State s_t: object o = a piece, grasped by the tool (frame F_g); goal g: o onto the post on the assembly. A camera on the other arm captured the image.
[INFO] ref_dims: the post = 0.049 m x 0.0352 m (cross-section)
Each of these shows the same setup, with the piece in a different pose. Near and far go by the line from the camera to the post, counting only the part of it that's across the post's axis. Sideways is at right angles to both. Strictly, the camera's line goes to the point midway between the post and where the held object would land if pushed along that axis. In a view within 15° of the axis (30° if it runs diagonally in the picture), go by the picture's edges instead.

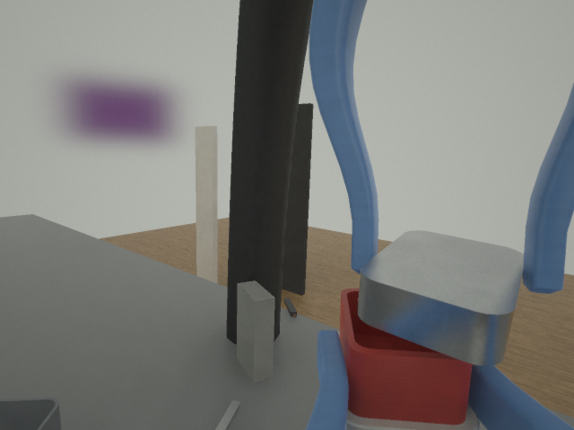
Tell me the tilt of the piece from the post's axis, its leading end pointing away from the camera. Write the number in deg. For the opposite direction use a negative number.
+6
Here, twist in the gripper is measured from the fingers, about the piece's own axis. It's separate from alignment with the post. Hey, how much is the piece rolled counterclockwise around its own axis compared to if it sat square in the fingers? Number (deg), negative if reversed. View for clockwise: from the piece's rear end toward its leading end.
-14
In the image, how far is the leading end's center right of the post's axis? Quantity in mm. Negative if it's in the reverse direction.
+14
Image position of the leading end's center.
(440, 302)
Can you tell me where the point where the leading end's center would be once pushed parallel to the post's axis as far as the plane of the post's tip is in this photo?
(438, 320)

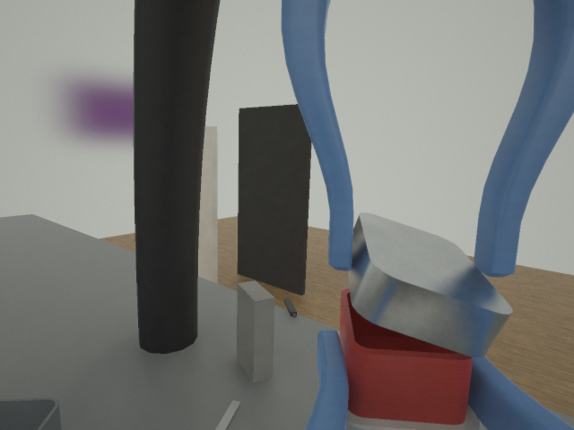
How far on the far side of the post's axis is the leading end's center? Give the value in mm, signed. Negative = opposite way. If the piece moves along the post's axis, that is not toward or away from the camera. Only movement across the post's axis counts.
+1
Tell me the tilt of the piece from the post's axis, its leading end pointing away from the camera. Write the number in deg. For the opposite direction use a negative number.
+4
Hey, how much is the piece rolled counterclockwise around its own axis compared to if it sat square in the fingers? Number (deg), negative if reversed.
-1
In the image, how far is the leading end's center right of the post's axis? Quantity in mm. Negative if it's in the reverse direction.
+2
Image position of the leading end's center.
(403, 290)
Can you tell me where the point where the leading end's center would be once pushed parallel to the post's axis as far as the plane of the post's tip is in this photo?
(401, 315)

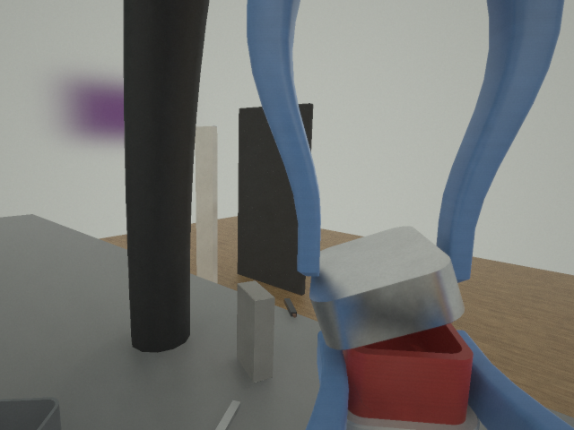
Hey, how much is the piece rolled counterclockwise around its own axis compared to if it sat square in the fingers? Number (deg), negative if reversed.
0
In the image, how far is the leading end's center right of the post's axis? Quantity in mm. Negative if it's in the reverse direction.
-5
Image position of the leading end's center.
(381, 297)
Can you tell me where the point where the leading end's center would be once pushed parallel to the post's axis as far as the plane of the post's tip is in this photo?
(380, 315)

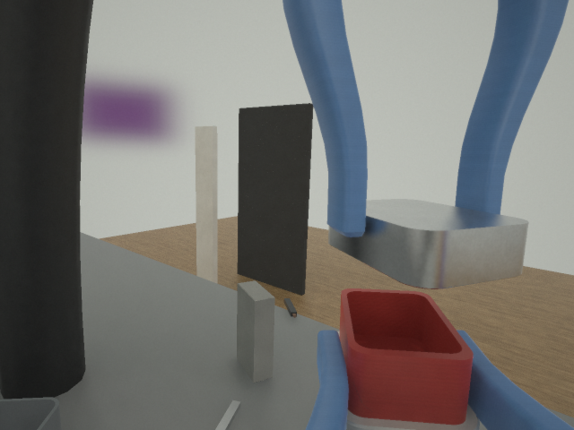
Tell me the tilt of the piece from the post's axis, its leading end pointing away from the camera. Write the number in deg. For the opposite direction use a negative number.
0
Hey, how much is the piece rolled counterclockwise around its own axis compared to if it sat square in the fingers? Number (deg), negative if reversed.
+5
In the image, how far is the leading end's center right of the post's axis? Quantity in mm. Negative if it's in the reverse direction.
+4
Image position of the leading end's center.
(411, 254)
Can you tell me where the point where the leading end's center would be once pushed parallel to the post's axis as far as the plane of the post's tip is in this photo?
(406, 317)

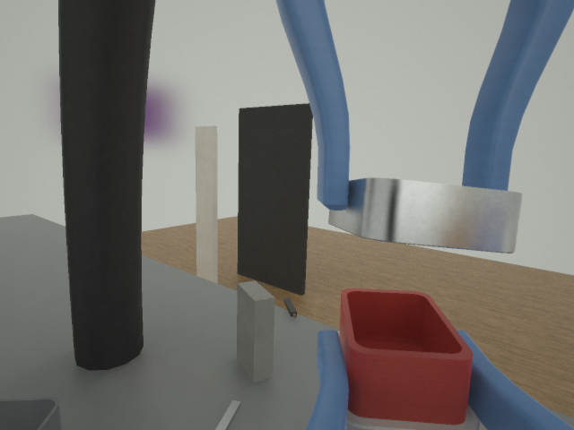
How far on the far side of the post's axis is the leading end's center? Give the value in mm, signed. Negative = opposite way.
-6
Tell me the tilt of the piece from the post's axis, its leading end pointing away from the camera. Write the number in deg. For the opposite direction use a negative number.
-8
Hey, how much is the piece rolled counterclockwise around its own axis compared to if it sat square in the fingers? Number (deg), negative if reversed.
0
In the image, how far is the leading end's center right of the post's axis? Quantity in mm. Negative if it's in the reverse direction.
+1
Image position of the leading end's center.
(403, 235)
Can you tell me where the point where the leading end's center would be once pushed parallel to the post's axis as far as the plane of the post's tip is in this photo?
(397, 324)

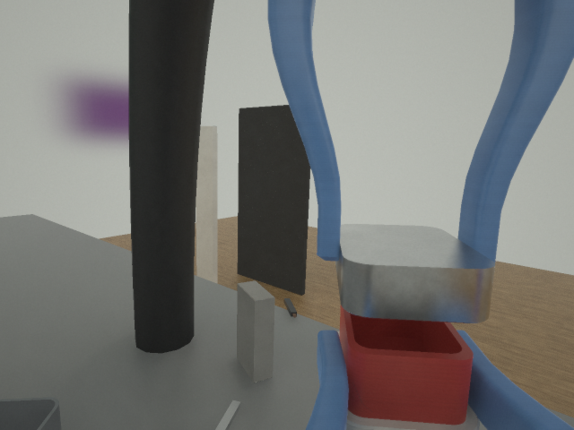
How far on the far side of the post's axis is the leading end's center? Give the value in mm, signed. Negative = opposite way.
0
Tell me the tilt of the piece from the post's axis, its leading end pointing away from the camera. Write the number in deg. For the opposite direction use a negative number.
0
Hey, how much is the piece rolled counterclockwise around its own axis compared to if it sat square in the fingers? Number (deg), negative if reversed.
0
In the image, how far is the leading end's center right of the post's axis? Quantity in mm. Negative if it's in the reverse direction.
0
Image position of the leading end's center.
(397, 283)
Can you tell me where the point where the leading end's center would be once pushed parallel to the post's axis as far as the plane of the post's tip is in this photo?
(395, 316)

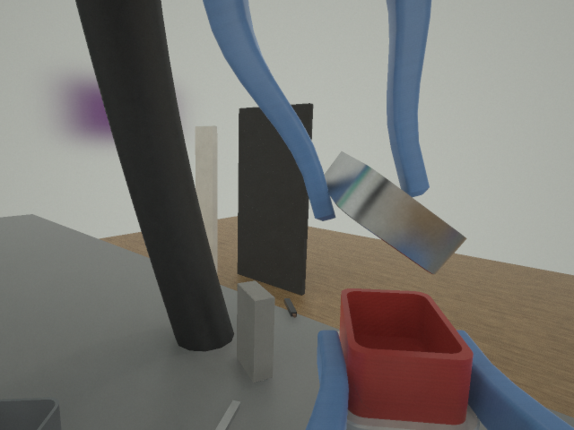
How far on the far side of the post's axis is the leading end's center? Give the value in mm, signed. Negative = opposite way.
+12
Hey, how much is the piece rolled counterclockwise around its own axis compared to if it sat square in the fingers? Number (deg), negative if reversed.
+8
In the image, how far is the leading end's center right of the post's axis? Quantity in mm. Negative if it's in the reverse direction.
-11
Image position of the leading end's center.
(369, 221)
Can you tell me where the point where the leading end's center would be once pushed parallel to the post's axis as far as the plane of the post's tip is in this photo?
(365, 298)

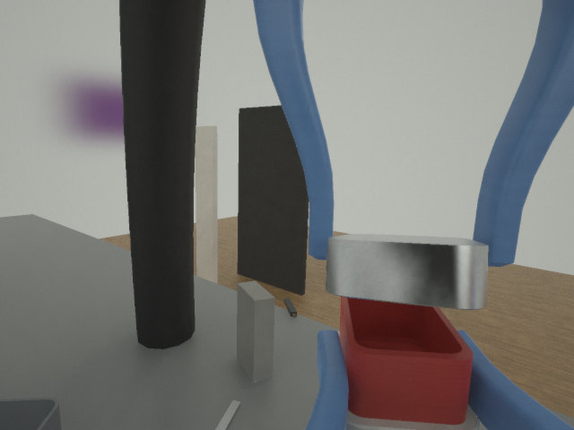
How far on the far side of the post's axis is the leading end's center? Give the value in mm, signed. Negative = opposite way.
-7
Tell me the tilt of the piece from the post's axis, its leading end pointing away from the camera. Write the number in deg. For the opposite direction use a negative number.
-11
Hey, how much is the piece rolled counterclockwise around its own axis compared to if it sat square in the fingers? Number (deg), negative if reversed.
-16
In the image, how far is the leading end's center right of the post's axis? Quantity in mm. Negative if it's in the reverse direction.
+2
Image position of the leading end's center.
(403, 285)
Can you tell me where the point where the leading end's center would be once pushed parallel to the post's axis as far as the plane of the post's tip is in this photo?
(400, 326)
